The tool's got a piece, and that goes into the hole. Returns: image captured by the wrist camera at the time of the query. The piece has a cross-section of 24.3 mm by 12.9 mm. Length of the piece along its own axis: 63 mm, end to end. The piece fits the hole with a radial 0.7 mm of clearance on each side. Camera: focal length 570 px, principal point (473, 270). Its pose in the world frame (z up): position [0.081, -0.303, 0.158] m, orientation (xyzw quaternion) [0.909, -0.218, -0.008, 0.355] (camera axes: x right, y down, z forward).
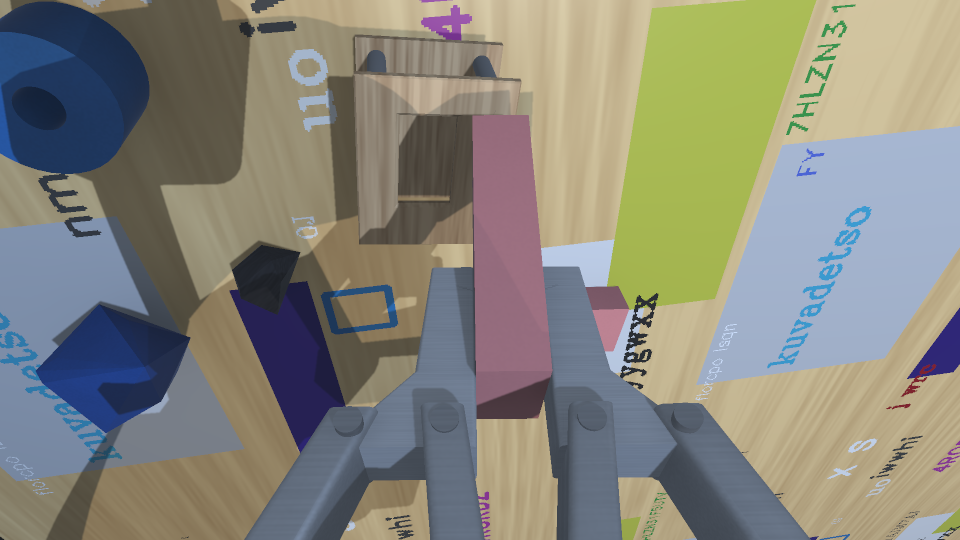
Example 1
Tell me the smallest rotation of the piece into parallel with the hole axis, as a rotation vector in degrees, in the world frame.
[-11, 13, 0]
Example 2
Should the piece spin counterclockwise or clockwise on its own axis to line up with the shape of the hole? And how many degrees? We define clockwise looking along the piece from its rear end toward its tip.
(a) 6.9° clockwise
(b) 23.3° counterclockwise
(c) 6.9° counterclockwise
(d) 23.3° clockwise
a
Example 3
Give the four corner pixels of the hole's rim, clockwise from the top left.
(399, 116), (458, 118), (450, 205), (397, 204)
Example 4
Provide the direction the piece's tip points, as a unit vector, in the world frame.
[0.22, 0.20, -0.95]
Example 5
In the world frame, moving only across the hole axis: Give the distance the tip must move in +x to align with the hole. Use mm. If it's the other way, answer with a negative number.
-18.4
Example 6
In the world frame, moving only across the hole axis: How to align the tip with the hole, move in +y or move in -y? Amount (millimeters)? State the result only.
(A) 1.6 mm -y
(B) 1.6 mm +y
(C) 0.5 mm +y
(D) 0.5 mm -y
B
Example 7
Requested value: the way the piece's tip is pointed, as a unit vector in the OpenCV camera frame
[-0.01, -0.84, 0.55]
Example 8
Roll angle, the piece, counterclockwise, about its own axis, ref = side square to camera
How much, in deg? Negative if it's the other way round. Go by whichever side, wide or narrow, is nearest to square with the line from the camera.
-4.3
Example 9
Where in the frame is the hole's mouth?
(426, 163)
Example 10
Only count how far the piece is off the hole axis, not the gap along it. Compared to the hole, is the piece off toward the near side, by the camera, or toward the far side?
Toward the near side, 2.4 mm.
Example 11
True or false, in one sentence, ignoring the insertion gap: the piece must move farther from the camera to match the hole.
True, it must move farther from the camera.
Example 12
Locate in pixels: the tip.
(498, 153)
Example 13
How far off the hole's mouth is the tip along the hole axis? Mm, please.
7.8 mm
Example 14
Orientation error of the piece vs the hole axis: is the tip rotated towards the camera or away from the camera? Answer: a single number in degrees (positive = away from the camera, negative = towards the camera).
-14.1
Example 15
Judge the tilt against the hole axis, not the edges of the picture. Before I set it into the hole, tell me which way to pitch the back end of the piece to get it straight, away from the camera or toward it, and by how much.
Toward the camera by 14.1°
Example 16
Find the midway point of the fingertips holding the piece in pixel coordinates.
(504, 287)
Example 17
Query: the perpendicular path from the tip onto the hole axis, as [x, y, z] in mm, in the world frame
[-18.4, 1.6, 0.0]
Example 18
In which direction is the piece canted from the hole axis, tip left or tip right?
Right
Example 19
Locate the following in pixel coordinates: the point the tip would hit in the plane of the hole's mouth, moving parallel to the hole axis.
(493, 138)
